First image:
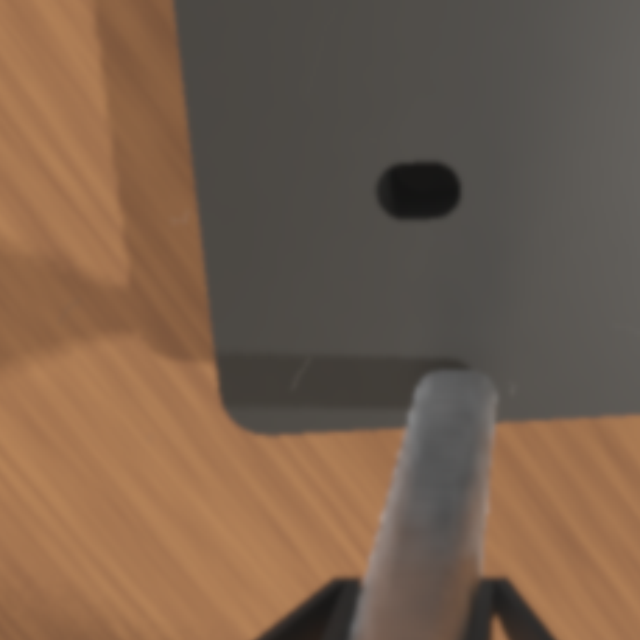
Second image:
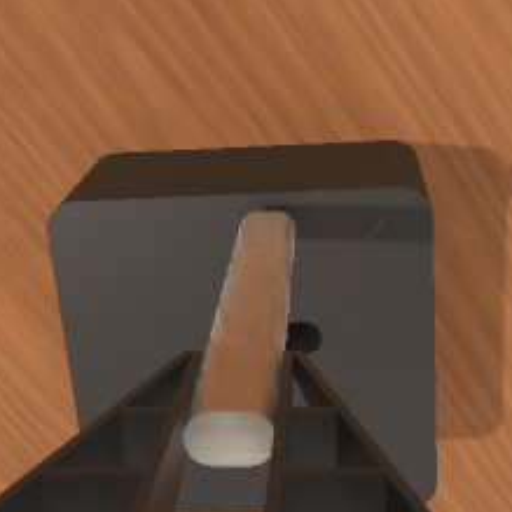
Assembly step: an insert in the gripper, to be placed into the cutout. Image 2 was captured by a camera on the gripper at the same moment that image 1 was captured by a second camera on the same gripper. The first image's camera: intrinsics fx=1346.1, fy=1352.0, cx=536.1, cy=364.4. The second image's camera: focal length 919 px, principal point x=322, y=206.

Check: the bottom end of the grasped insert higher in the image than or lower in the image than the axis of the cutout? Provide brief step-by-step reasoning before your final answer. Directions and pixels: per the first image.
Tip at x=456, y=396, cutout at x=418, y=191
Gap along the axis ≈ 6.5 mm
Pushed straight in, it lands at x=458, y=385
Its miss has a component of 194.8 px down in the image
Scale that way ≈ 5.93 px/mm
Offset = 194.8 / 5.93 = 32.8 mm
Answer: lower
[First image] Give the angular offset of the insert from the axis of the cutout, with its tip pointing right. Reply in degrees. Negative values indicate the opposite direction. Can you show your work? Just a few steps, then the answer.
Tip at x=456, y=396
50 mm back along its center line: x=434, y=519
If it were straight, that would be at x=441, y=504
The difference has a component of 7.3 px left
At about 7.76 px/mm, that's 7.3 / 7.76 = 0.9 mm
Its rear end leans asin(0.9 / 50) = 1° that way, so its tip points right
Answer: 1
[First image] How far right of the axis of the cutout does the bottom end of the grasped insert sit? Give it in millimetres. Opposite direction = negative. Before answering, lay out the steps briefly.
Tip at x=456, y=396, cutout at x=418, y=191
Gap along the axis ≈ 6.5 mm
Pushed straight in, it lands at x=458, y=385
Its miss has a component of 35.5 px right
Scale that way ≈ 6.02 px/mm
Offset = 35.5 / 6.02 = 5.9 mm
Answer: 5.9
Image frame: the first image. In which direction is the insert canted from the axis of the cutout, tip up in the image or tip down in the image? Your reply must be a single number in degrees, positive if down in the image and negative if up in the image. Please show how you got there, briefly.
Tip at x=456, y=396
50 mm back along its center line: x=434, y=519
If it were straight, that would be at x=441, y=504
The difference has a component of 15.0 px down in the image
At about 7.32 px/mm, that's 15.0 / 7.32 = 2.0 mm
Its rear end leans asin(2.0 / 50) = 2° that way, so its tip points up in the image
Answer: -2
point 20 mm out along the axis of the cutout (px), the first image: x=410, y=208
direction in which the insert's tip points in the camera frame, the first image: [0.00, -0.29, 0.96]
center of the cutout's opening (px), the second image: x=294, y=338
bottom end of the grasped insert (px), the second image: x=267, y=229
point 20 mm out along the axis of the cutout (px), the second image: x=290, y=377
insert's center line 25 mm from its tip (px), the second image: x=261, y=265
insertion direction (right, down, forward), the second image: [0.02, -0.33, 0.94]
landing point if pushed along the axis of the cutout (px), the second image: x=269, y=219
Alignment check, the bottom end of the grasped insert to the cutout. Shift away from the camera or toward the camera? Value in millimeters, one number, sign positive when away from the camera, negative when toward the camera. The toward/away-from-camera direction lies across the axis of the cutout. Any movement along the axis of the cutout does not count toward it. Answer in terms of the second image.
31.6
